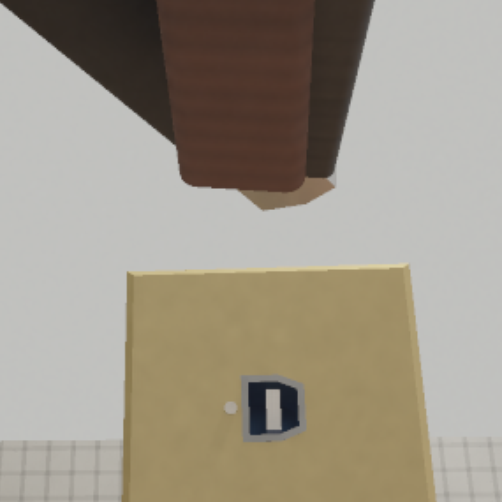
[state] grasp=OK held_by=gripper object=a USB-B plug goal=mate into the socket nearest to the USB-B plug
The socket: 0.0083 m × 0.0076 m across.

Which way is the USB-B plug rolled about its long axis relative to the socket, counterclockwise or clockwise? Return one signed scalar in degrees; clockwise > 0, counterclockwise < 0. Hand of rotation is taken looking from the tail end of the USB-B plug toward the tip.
6
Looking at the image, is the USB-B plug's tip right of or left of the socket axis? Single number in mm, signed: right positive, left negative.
2.4
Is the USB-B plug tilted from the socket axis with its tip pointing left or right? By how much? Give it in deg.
28° right
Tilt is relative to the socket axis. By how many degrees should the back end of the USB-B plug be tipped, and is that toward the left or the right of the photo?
28°, toward the right.
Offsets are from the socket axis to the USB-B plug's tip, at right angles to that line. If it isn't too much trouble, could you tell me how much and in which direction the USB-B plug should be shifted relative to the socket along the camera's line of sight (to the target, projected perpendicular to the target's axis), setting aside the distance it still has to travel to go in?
2.9 mm away from the camera
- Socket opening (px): (273, 407)
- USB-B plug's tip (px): (301, 166)
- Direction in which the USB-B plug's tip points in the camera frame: [0.52, 0.44, 0.73]
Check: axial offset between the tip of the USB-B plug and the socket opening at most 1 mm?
No
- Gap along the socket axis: 82.9 mm
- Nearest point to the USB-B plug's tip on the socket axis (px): (276, 138)
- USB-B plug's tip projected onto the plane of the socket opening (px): (288, 427)
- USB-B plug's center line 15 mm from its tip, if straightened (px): (306, 76)
